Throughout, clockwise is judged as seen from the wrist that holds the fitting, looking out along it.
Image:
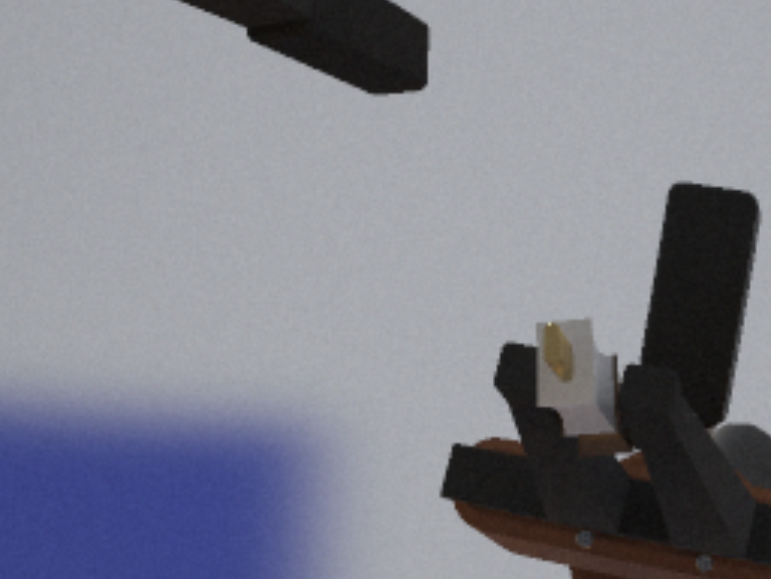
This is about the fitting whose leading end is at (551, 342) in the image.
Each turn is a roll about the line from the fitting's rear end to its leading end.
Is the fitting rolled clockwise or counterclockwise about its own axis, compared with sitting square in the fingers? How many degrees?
clockwise, 14.7°
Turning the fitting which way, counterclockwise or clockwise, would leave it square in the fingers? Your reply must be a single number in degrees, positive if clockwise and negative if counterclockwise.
-14.7
